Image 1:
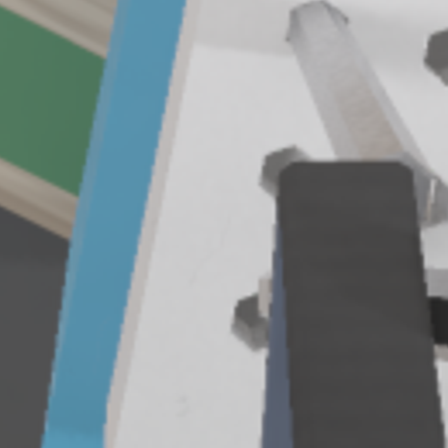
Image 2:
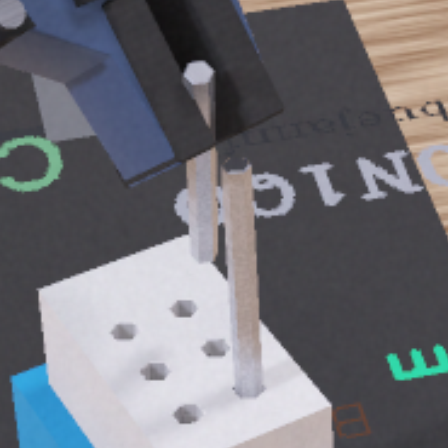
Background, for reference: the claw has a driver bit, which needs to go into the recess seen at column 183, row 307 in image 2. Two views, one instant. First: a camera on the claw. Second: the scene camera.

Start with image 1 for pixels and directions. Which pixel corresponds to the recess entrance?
(259, 322)
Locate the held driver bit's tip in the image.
(285, 294)
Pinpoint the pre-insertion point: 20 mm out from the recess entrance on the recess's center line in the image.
(279, 434)
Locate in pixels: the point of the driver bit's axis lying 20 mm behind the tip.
(377, 306)
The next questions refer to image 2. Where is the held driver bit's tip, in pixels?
(204, 253)
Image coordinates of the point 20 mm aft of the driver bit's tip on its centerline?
(202, 182)
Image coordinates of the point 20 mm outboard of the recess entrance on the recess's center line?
(176, 208)
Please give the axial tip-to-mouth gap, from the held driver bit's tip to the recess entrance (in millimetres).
16.1
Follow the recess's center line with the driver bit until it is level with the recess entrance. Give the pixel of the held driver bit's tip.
(209, 332)
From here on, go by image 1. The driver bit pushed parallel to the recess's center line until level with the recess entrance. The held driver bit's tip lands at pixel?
(269, 221)
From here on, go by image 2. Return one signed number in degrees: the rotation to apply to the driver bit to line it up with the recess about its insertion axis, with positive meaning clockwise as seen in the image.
11.4
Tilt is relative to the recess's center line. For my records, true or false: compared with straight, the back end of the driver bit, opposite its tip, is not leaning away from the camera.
True
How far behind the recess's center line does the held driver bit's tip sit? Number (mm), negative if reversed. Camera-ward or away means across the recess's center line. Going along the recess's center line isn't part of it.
-6.6
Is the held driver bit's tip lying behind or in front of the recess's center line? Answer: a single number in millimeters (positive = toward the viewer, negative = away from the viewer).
+6.6
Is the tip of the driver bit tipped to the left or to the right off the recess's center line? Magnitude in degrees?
0.9° left
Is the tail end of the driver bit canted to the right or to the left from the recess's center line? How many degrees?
0.9° right
